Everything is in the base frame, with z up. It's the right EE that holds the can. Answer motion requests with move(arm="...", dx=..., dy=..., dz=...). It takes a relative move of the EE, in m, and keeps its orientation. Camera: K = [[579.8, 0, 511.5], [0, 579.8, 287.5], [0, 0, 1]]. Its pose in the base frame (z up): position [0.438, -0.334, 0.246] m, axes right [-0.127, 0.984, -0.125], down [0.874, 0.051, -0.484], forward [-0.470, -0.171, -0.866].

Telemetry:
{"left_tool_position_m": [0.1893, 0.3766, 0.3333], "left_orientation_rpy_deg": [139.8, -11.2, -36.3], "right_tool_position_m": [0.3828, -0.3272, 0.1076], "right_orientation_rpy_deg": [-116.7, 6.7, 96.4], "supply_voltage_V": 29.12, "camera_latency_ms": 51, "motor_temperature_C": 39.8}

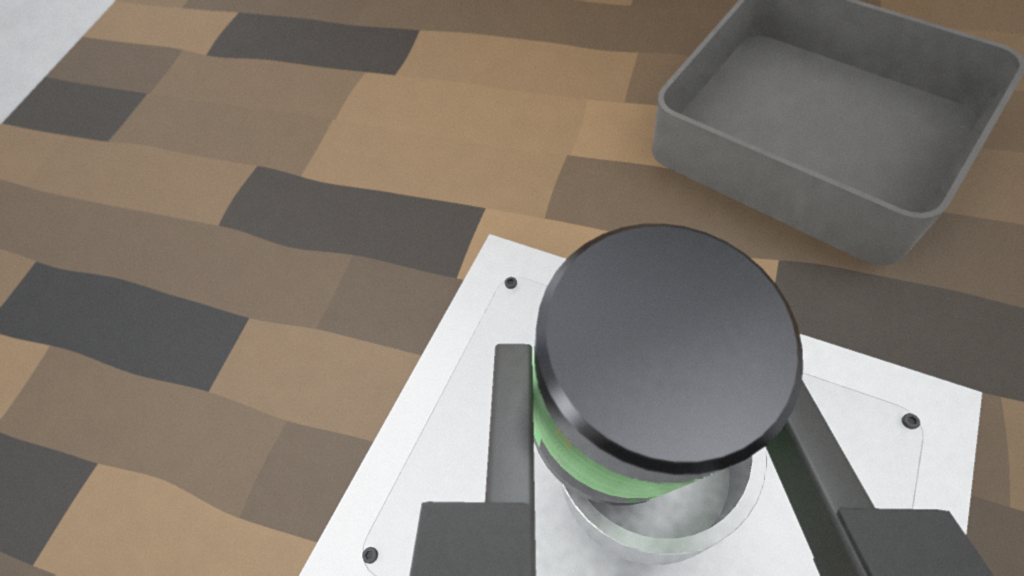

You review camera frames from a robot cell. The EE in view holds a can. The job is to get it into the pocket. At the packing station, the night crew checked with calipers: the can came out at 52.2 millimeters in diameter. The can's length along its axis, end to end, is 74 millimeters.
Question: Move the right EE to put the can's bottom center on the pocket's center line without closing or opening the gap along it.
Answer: move(arm="right", dx=0.0038, dy=0.0139, dz=0.0000)
